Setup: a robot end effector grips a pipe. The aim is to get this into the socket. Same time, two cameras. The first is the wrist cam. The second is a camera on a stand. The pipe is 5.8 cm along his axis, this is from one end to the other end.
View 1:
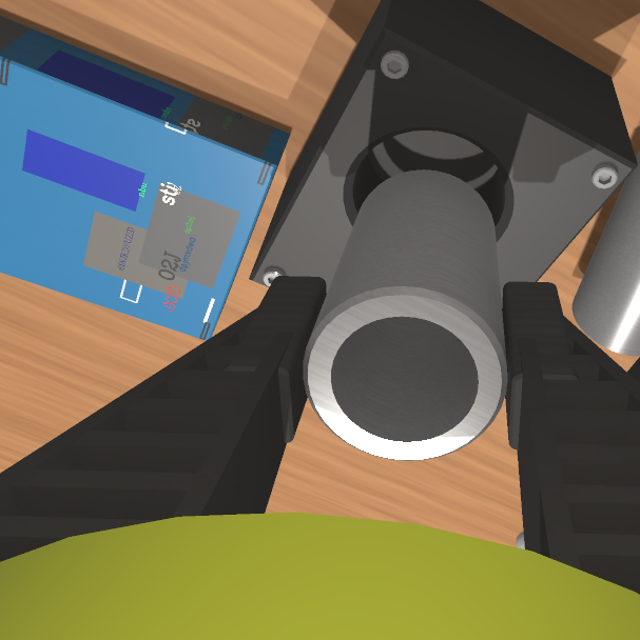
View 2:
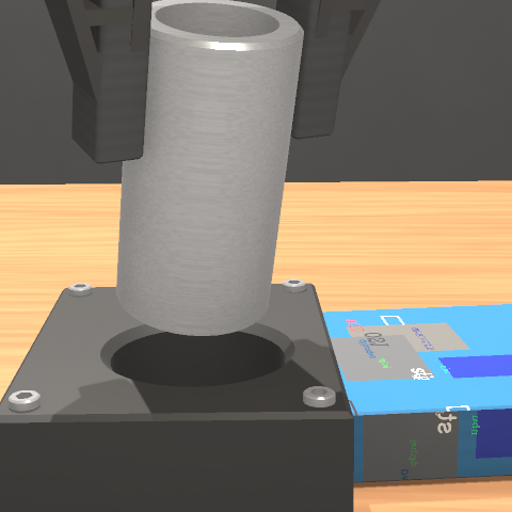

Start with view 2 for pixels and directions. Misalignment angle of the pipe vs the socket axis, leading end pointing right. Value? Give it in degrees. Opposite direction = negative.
-6
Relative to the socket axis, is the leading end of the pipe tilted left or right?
Left
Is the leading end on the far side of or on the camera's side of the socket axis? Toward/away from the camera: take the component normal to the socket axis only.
Far side
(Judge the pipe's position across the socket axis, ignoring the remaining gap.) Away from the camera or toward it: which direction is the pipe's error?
Away from the camera.
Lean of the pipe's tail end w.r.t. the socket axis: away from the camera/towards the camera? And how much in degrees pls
14° towards
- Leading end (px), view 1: [425, 237]
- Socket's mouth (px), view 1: [428, 202]
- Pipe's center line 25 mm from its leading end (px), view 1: [418, 286]
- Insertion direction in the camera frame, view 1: [0.04, -0.61, 0.79]
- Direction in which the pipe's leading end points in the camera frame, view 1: [0.03, -0.38, 0.92]
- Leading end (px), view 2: [192, 293]
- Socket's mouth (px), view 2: [197, 348]
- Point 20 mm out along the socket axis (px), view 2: [194, 255]
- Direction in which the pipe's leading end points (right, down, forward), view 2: [-0.07, 0.90, 0.44]
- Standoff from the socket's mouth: 0.0117 m
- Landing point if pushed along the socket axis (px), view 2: [194, 346]
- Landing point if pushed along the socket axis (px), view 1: [428, 206]
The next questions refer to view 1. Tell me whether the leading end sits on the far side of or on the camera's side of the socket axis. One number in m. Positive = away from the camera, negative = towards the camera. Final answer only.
0.0014
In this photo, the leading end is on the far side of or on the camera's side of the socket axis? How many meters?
0.0014 m to the far side
